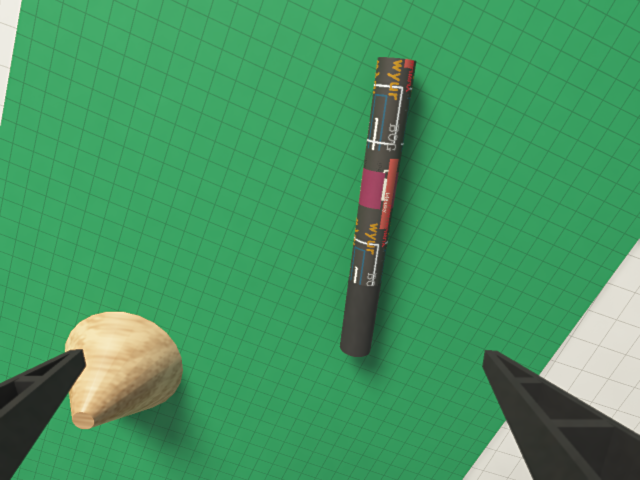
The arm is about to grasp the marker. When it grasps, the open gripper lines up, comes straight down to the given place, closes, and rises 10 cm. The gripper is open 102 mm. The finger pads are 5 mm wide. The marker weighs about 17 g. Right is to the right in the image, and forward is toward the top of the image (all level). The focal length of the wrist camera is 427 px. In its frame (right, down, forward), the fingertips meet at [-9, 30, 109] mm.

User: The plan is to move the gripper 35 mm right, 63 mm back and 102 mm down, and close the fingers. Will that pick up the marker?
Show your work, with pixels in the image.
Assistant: Open fingertips: [273, 342] and [465, 342]
Their height above the table: 5 mm
Way in: clear.
The fingers overlap it by 11 mm from their tips.
Width at the pads: 15 mm
Once gripped, the pads press on it head-on.
Weight: about 17 g
Center of mass: [373, 221], 69 mm horizontally from the middle of where it's gripped
The pads can hold that.
Answer: Yes.
